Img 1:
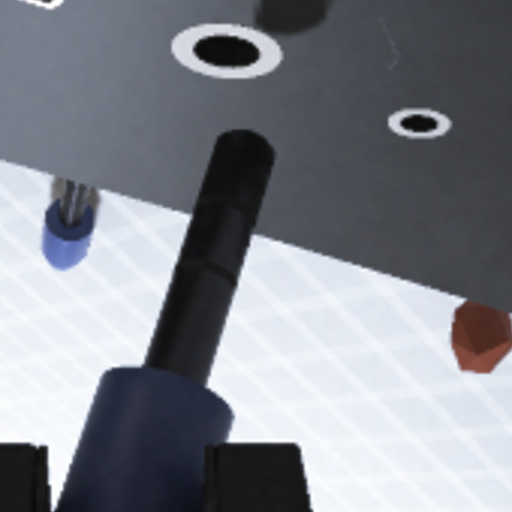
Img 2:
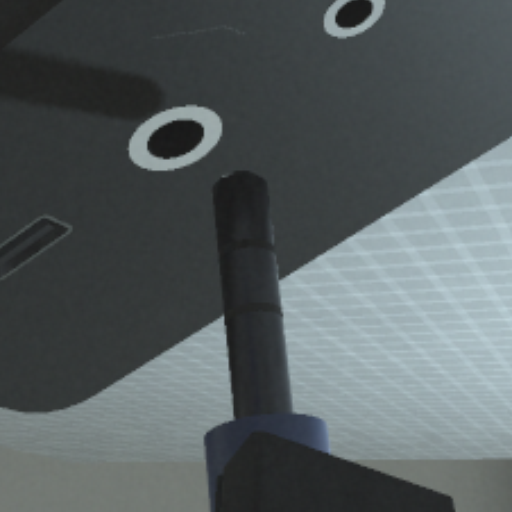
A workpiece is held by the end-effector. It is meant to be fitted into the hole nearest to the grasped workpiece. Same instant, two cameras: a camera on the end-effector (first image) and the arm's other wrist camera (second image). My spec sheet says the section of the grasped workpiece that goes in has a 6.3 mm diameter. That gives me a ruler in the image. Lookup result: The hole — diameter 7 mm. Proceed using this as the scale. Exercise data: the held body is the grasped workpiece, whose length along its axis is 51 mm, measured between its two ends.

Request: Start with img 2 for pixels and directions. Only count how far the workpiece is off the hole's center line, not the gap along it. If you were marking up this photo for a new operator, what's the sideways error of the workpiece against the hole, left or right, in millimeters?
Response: Right, 5.1 mm

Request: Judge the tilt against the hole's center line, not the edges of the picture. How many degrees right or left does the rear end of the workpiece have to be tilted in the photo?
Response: 14° right.

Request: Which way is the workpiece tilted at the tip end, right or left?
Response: Right

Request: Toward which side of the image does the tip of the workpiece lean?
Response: Right

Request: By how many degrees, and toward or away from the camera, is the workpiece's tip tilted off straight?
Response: 2 degrees, toward the camera.

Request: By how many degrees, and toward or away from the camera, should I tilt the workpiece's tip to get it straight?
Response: 2 degrees, away from the camera.
